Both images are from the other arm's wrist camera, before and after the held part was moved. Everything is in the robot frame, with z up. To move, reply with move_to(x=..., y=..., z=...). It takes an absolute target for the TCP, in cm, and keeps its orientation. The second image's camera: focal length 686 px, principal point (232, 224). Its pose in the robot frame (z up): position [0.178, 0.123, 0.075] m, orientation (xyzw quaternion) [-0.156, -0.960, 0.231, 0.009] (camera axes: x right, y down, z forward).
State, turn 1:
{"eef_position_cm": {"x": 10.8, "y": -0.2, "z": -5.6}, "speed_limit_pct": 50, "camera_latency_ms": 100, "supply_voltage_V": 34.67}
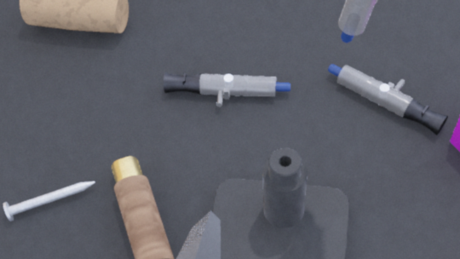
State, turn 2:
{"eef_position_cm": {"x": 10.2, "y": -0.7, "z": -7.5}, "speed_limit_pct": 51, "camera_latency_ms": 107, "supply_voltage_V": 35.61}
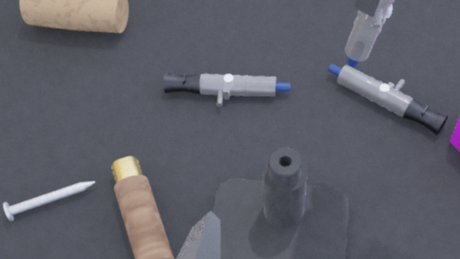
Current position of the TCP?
{"x": 10.2, "y": -0.7, "z": -7.5}
